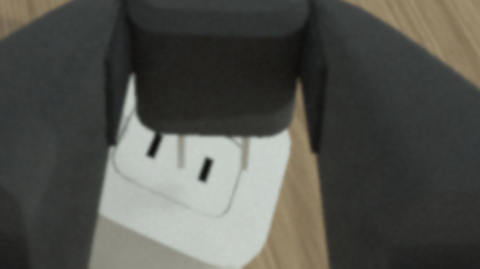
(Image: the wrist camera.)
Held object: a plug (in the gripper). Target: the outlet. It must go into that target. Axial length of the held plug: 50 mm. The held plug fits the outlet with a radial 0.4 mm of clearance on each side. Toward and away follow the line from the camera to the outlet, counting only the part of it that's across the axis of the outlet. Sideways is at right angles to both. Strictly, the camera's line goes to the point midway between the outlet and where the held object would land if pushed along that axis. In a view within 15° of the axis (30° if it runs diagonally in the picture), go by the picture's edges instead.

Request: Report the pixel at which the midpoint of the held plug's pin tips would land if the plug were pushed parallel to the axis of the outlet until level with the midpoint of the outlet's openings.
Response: (189, 187)

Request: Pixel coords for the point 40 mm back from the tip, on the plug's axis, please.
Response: (217, 27)

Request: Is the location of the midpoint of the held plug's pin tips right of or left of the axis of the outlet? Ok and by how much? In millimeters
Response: right, 6 mm

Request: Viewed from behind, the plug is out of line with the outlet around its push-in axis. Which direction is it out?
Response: Counterclockwise

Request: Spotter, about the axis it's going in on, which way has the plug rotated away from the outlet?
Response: Counterclockwise

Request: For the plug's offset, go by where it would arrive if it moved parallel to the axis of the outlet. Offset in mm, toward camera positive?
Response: 5 mm

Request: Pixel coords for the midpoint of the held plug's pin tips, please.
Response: (212, 158)

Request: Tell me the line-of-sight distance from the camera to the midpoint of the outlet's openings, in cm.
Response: 18.6 cm

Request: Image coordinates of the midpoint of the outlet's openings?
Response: (180, 157)

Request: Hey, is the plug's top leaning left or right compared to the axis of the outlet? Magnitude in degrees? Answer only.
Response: left, 20°

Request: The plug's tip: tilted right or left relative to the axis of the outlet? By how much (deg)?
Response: right, 20°
